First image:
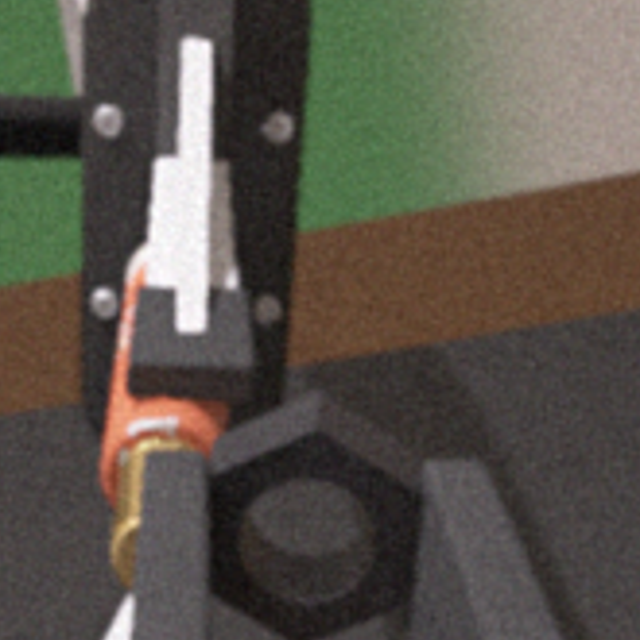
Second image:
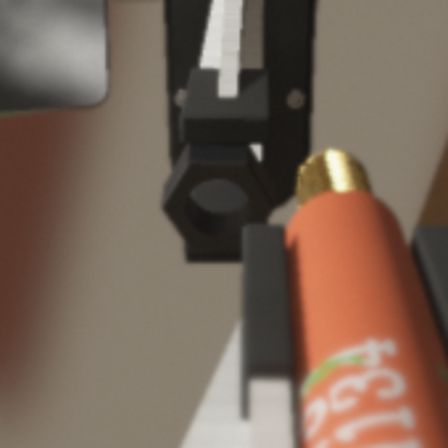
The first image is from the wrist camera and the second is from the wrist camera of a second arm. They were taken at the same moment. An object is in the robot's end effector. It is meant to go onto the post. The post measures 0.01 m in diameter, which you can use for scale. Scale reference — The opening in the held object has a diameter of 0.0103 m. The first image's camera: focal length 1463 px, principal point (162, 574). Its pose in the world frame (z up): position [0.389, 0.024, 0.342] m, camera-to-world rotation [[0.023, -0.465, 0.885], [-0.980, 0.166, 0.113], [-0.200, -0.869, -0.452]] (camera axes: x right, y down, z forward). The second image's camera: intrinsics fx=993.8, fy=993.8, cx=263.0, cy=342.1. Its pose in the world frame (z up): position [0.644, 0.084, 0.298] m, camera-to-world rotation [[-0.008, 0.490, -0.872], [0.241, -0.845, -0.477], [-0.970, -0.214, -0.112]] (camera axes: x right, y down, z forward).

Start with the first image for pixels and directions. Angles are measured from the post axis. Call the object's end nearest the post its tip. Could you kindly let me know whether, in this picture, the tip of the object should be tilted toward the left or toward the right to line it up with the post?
The tip should be tilted toward the left.

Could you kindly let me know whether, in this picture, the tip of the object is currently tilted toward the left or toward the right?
The tip is tilted toward the right.

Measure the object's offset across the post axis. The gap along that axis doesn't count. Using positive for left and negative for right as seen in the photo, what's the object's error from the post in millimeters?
-13.5 mm

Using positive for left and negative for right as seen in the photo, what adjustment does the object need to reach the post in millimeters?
+13.5 mm

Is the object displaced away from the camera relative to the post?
No

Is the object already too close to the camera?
Yes
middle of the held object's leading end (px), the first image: (310, 498)
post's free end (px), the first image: (161, 558)
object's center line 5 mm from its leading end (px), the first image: (308, 523)
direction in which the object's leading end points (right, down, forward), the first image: [0.12, -0.44, 0.89]
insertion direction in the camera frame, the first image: [0.02, -0.45, 0.89]
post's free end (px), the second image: (332, 183)
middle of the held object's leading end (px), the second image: (218, 208)
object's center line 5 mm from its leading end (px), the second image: (219, 194)
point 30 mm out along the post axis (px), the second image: (320, 119)
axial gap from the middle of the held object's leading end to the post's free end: 0.0209 m
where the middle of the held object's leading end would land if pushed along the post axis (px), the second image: (213, 263)
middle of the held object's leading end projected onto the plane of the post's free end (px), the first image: (295, 407)

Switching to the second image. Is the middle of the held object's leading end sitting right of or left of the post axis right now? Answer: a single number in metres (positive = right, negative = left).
-0.0168

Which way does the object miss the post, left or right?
left

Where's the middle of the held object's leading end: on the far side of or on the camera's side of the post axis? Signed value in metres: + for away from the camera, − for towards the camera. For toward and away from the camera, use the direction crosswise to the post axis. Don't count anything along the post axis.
0.0112

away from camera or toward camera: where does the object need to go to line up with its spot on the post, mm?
toward camera, 11.2 mm

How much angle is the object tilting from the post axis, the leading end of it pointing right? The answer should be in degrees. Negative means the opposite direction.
0.0

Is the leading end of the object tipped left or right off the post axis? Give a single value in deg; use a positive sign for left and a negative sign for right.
0.0
